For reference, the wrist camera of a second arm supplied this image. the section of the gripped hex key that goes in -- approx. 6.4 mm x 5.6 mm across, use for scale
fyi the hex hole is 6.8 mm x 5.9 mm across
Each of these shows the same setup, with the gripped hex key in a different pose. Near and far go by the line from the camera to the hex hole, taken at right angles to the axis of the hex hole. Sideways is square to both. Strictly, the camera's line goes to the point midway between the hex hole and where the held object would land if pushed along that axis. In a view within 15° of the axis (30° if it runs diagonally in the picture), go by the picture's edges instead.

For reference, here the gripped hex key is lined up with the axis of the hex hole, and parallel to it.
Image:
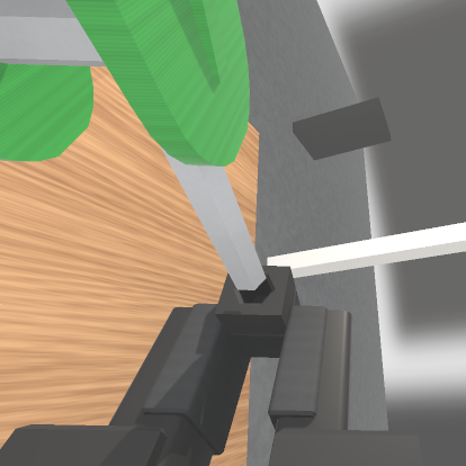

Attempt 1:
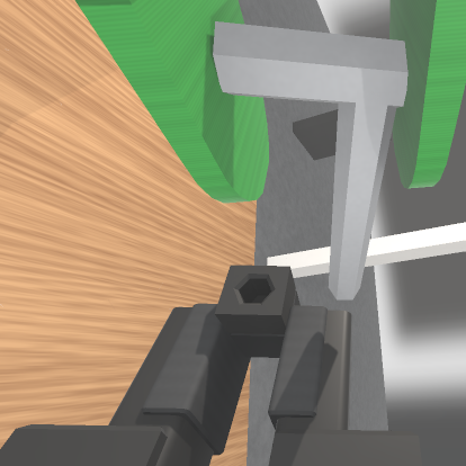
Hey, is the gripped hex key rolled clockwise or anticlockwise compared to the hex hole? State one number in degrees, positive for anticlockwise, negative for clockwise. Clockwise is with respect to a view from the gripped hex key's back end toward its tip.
4.0
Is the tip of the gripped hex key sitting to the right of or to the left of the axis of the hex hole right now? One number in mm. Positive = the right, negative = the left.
17.2
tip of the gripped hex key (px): [344, 288]

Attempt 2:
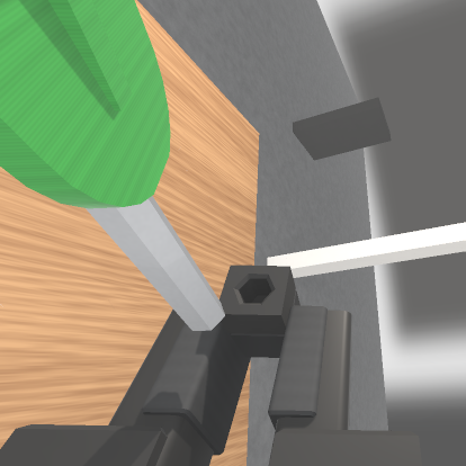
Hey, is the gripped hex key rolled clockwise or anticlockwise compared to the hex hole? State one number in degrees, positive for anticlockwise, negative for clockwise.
1.2
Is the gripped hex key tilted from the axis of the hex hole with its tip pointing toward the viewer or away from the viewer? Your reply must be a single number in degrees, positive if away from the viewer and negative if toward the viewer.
-3.6
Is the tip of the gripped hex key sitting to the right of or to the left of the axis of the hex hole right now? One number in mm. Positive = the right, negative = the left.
-9.4
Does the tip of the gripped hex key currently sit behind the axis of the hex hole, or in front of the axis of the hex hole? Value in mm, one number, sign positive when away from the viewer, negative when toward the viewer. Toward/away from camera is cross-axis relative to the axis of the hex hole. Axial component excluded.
-3.6
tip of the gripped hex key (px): [207, 317]

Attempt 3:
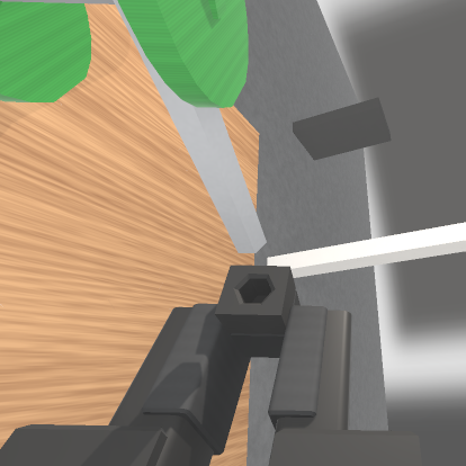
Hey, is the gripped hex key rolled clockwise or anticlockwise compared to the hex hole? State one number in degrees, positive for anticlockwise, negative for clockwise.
0.0
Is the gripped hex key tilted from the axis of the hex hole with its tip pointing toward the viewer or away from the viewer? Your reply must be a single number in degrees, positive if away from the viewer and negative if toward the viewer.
1.7
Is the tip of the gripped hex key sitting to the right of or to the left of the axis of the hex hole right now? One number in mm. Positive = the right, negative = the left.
2.7
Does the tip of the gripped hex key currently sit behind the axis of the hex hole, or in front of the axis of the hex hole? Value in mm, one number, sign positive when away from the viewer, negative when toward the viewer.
5.0
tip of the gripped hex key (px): [250, 242]

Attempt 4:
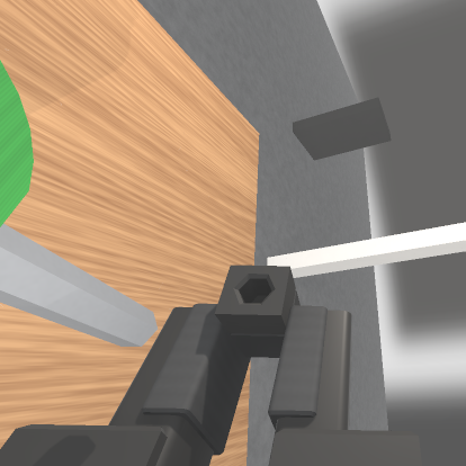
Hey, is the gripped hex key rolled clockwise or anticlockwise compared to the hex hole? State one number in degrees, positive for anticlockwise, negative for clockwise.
0.5
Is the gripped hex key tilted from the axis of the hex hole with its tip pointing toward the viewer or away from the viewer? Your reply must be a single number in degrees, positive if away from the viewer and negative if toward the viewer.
5.8
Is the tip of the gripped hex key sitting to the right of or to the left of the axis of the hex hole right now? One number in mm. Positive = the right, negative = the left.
-18.7
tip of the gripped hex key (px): [139, 329]

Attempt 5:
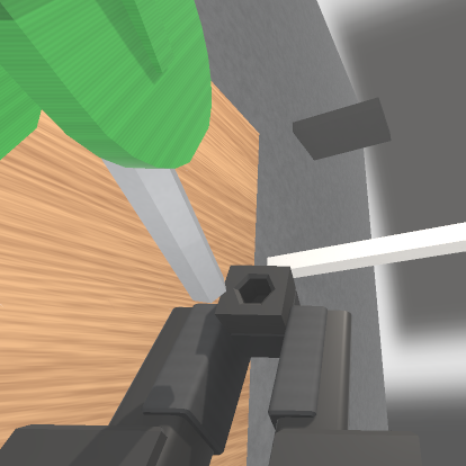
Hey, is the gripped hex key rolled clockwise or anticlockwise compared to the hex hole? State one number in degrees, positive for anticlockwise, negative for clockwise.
-6.0
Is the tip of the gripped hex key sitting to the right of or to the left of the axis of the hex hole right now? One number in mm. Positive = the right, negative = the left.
-7.0
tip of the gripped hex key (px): [209, 289]

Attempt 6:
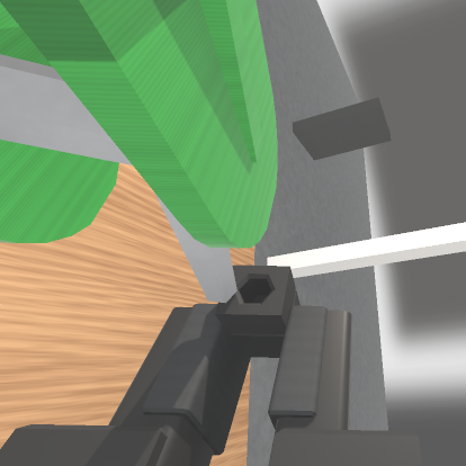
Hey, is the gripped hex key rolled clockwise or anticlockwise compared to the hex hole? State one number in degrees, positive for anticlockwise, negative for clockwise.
0.0
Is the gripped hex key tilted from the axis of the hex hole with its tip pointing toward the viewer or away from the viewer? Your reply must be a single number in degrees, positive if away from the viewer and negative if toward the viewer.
18.0
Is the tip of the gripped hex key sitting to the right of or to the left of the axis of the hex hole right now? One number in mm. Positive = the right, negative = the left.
-5.6
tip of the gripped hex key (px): [220, 289]

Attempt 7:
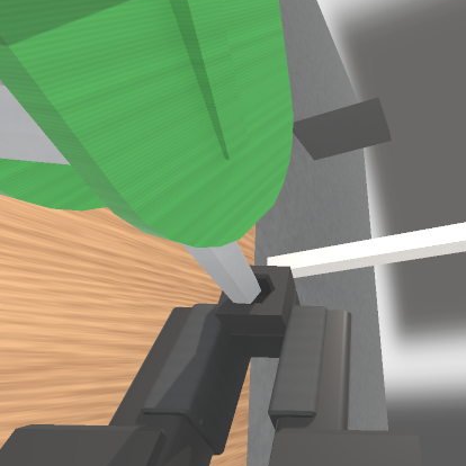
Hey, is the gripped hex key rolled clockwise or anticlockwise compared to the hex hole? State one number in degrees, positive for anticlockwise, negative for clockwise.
-0.4
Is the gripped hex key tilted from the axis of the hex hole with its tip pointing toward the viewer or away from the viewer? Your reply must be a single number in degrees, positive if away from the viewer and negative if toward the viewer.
13.6
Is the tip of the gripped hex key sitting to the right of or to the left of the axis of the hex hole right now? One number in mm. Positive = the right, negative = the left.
-1.7
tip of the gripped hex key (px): [245, 290]
